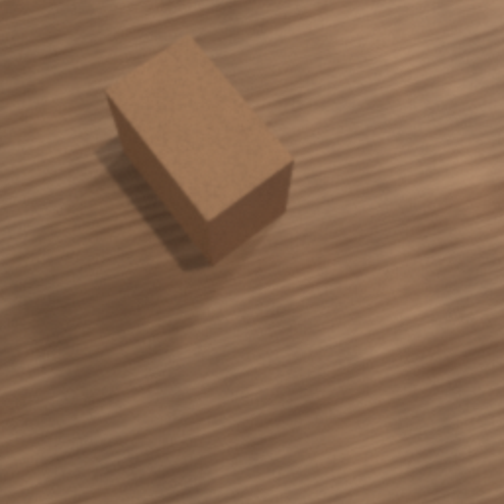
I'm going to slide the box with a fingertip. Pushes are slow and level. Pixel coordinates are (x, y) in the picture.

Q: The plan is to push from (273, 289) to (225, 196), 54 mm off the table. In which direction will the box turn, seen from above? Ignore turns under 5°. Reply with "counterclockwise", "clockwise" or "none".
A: none
